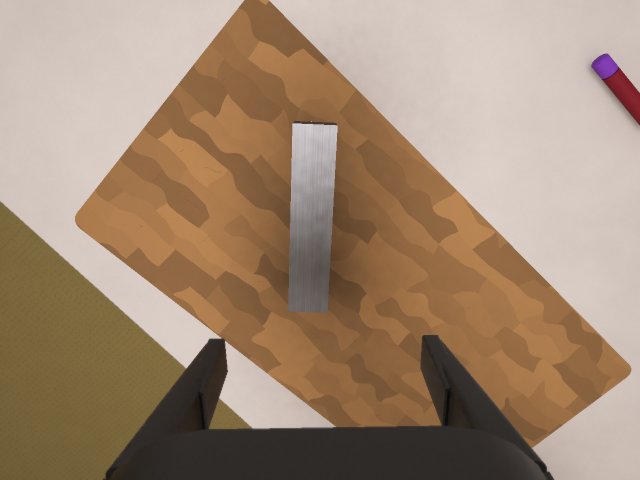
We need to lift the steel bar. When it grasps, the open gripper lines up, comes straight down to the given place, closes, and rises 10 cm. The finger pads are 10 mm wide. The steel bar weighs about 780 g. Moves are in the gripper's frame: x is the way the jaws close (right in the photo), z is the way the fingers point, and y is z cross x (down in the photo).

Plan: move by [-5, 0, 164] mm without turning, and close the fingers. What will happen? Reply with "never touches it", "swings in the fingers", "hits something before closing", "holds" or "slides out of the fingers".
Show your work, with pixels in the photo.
Open fingertips: [267, 223] and [361, 221]
Their height above the table: 16 mm
Way in: clear.
The fingers overlap it by 12 mm from their tips.
Width at the pads: 28 mm
Once gripped, the pads press on it head-on.
Weight: about 780 g
Center of mass: [311, 219], 2 mm horizontally from the middle of where it's gripped
The pads can hold that.
Answer: holds
